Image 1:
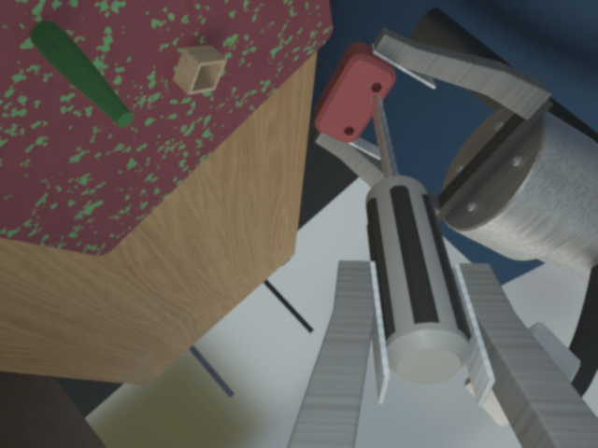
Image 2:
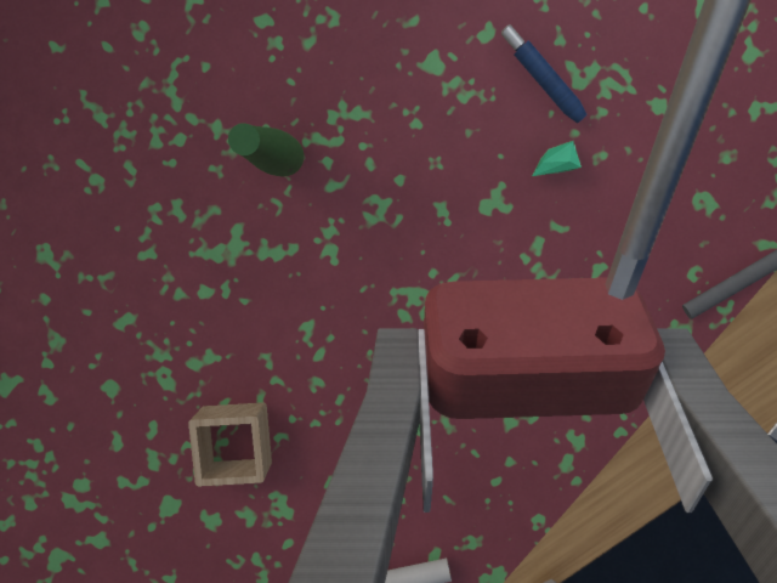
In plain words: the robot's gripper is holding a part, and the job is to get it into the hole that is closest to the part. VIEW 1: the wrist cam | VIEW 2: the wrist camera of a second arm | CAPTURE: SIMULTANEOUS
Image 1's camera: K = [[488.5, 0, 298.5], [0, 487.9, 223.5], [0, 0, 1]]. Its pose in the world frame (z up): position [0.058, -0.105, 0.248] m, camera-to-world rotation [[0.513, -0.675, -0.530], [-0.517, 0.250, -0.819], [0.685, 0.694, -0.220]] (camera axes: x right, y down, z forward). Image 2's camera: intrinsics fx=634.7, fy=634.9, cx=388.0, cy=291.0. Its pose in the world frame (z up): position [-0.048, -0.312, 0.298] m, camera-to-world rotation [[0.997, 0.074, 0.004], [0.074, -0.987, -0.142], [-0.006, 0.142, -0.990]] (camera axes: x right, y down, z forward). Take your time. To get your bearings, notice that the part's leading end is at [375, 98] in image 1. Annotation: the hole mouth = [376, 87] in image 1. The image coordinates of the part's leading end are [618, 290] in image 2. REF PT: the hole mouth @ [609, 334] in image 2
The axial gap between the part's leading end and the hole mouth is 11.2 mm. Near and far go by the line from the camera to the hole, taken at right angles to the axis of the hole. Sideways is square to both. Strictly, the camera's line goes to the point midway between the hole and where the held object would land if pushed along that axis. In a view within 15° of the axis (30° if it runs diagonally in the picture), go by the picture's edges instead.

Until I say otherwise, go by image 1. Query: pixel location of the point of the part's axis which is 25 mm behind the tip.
[380, 124]
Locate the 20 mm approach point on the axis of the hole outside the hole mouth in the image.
[380, 107]
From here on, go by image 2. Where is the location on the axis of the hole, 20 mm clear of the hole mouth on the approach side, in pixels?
[638, 259]
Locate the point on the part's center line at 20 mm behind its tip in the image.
[651, 202]
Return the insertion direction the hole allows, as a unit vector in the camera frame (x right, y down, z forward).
[0.00, 0.70, 0.71]
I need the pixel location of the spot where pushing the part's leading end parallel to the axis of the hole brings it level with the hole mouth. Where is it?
[603, 330]
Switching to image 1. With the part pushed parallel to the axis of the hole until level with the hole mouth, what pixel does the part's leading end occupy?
[373, 88]
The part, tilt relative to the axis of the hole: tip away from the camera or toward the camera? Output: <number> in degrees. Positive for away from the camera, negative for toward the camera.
+1
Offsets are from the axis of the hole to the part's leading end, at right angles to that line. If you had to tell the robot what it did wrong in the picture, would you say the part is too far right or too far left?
I'd say it's too far left.
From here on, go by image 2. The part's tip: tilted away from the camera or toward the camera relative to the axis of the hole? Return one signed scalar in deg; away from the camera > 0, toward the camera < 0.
-1
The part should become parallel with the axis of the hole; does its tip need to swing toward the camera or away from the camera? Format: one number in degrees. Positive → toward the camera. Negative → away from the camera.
-1
